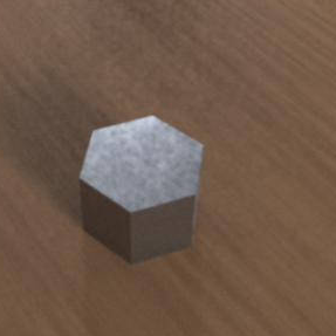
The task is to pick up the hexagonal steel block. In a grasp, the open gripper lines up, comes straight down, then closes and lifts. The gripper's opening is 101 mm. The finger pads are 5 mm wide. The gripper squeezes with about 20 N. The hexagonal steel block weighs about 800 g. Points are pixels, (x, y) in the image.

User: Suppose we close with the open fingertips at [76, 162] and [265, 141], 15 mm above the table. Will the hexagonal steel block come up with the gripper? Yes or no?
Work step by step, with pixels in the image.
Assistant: Way in: clear.
The fingers overlap it by 25 mm from their tips.
They only catch its edge, so the first finger pushes it aside.
Answer: No
